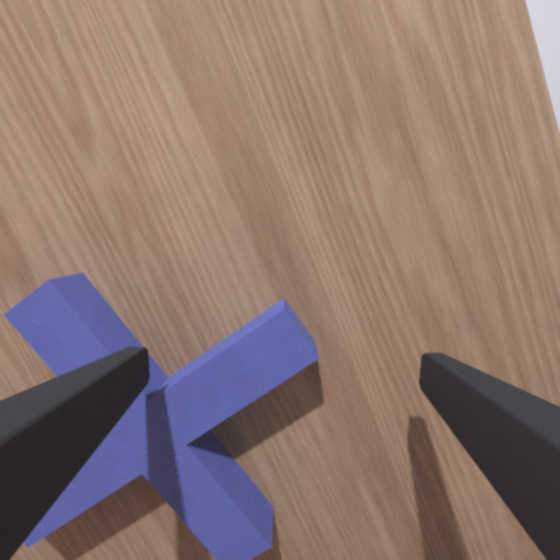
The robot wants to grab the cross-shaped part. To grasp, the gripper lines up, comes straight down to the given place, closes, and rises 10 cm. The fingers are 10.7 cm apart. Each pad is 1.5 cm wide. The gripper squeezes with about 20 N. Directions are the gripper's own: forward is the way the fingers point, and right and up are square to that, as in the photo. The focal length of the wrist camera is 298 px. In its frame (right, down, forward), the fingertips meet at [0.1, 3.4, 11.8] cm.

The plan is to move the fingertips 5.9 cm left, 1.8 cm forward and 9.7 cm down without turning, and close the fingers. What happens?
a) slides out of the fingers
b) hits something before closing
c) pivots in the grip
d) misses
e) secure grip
b
